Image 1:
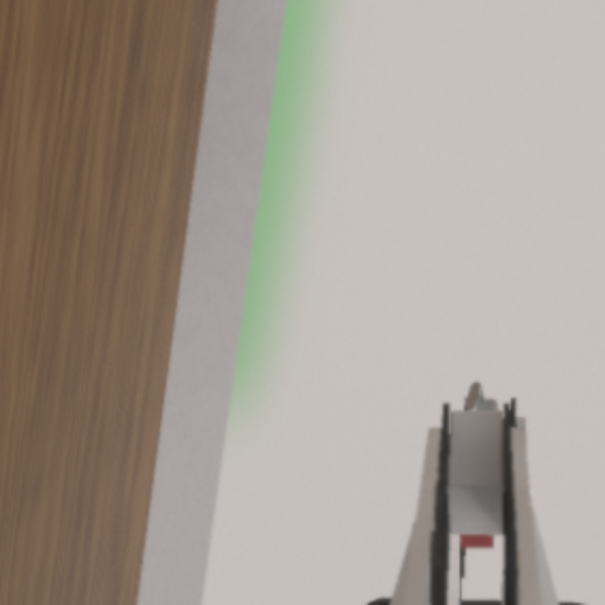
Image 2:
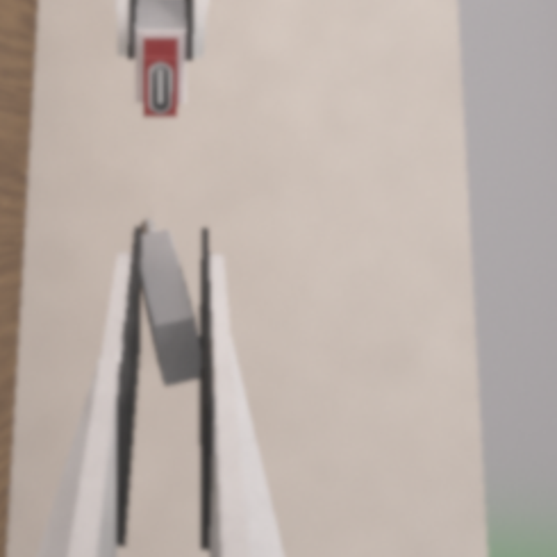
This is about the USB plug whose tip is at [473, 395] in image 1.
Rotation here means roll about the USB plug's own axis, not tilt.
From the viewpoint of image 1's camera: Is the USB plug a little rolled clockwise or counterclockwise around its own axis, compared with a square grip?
Clockwise
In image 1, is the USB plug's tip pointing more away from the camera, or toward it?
Toward
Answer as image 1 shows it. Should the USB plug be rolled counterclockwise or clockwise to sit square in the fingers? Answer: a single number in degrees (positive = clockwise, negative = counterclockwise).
-9
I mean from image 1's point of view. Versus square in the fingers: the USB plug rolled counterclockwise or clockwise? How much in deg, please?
9° clockwise
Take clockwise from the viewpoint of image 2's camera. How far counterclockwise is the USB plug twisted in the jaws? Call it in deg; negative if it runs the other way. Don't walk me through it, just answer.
+9
